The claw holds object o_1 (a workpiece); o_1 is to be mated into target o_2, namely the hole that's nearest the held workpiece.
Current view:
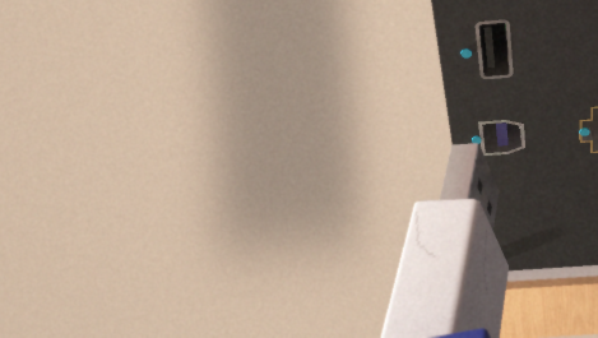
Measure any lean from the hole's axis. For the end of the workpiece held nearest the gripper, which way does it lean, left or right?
left
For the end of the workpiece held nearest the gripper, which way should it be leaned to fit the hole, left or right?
right
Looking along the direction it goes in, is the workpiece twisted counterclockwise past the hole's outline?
Yes.
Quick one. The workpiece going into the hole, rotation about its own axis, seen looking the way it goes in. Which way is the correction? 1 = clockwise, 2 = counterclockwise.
1
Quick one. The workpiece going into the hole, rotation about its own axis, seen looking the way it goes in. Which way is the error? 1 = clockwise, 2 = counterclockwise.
2
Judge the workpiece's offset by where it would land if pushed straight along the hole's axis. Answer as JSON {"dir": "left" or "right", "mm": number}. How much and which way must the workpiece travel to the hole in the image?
{"dir": "right", "mm": 4.4}
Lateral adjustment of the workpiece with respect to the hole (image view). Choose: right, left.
Right
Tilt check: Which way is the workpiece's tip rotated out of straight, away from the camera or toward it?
The tip is rotated 4° toward the camera.
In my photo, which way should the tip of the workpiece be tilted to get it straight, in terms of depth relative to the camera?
Away from the camera
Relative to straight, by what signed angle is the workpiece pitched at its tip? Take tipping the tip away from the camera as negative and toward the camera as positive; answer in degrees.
+4°
